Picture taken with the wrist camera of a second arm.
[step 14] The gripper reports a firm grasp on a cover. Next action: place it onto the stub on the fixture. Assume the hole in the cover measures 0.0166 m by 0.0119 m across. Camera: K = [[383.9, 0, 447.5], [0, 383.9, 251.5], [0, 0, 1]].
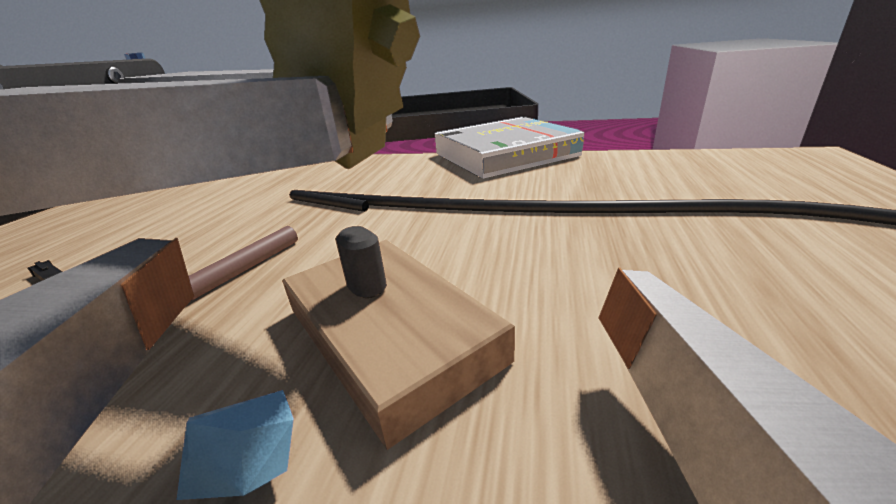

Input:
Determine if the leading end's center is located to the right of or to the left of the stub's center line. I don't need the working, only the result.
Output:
right
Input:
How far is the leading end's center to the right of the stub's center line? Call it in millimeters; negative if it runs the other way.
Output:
1.6
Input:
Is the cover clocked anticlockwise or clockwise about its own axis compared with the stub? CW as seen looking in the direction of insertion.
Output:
anticlockwise
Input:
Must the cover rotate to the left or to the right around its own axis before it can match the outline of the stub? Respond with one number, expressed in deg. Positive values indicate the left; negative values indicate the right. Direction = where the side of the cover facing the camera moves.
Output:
18.8
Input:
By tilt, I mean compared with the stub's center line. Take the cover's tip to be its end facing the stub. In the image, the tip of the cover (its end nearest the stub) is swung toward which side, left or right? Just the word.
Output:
left
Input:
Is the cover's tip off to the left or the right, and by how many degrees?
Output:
The left, 7.0°
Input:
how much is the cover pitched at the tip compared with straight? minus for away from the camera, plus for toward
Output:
-26.2°
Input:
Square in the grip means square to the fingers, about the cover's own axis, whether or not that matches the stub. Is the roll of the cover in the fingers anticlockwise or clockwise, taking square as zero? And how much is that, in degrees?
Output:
clockwise, 19.2 deg
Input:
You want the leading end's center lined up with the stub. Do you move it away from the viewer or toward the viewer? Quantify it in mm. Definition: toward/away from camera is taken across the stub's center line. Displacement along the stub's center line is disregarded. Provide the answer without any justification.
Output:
toward, 2.7 mm
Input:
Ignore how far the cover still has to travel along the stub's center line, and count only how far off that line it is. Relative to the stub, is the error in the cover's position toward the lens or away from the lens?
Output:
Away from the lens
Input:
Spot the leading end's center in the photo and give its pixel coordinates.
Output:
(341, 141)
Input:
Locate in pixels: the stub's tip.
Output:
(355, 233)
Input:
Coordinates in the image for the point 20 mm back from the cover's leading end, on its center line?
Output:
(337, 73)
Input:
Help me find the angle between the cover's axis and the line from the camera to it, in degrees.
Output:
52.5 deg
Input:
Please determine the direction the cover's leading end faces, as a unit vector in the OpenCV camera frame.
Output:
[-0.17, 0.60, 0.78]
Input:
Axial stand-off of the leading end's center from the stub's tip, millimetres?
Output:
27.9 mm
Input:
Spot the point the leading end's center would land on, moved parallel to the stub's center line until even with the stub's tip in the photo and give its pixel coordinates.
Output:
(359, 229)
